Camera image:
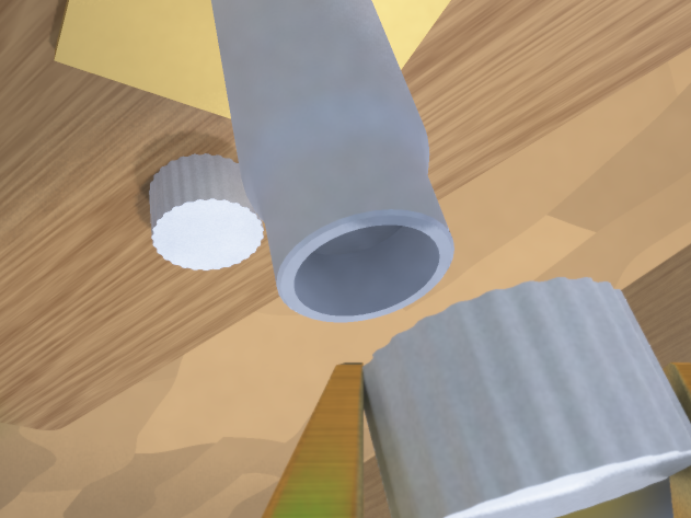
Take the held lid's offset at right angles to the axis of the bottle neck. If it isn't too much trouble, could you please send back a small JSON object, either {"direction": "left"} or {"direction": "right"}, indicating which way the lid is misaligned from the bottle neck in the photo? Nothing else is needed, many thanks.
{"direction": "right"}
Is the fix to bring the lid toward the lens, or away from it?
Away from the lens, 12 mm.
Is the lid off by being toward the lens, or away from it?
Toward the lens, 12 mm.
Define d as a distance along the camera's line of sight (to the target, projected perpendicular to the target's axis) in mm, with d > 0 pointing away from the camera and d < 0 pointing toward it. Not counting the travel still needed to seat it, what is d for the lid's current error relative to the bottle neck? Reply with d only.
-12
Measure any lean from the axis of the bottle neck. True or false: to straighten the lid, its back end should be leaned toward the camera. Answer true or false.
true
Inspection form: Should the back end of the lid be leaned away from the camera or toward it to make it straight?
The back end should be leaned 3° toward the camera.
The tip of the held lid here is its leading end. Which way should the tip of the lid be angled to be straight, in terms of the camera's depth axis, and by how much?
Away from the camera, 3°
